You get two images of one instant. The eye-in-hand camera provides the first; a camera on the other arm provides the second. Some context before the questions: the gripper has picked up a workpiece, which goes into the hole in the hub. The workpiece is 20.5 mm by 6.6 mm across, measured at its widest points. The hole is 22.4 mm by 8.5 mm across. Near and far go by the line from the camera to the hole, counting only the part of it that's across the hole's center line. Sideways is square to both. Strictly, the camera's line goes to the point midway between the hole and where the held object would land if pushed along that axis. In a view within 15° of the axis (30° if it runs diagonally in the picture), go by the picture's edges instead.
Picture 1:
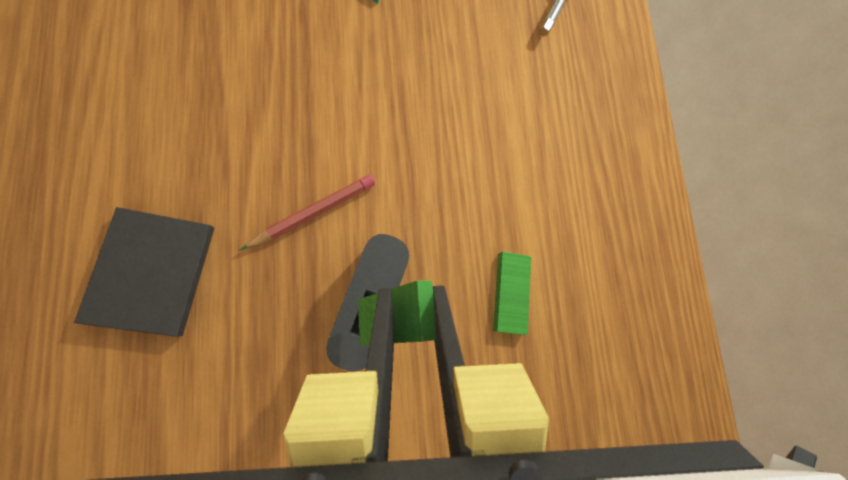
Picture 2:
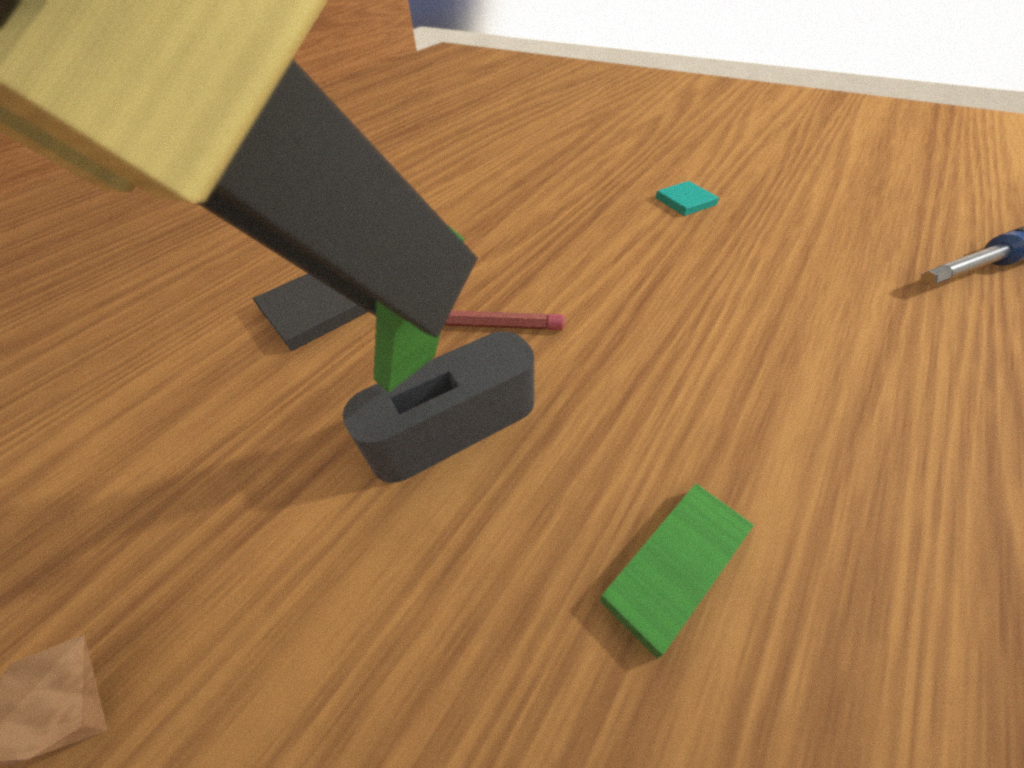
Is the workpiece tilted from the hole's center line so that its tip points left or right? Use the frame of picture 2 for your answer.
Left
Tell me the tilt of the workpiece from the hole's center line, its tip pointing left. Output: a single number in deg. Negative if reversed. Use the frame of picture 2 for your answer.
15
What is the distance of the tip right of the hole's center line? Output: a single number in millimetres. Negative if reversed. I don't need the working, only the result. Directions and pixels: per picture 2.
-3
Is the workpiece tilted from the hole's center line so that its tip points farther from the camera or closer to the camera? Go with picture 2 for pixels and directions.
Farther
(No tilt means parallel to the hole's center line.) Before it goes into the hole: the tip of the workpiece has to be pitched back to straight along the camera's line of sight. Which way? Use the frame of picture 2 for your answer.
Toward the lens
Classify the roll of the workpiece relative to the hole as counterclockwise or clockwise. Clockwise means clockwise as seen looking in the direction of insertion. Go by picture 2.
Counterclockwise
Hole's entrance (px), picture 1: (365, 314)
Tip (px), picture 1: (365, 321)
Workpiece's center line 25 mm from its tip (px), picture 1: (391, 316)
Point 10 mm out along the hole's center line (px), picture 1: (367, 314)
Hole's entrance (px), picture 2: (424, 391)
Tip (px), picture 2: (405, 367)
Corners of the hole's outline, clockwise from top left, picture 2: (390, 397), (448, 370), (458, 385), (398, 413)
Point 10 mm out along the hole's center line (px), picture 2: (418, 372)
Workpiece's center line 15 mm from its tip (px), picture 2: (409, 340)
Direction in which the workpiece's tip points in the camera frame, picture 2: [-0.29, 0.51, 0.81]
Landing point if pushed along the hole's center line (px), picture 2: (415, 395)
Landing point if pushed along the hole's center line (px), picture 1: (363, 320)
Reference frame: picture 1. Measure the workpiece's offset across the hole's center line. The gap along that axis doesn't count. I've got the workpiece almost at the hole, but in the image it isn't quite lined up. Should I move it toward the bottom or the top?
top
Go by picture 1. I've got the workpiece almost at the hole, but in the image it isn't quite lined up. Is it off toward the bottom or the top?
bottom
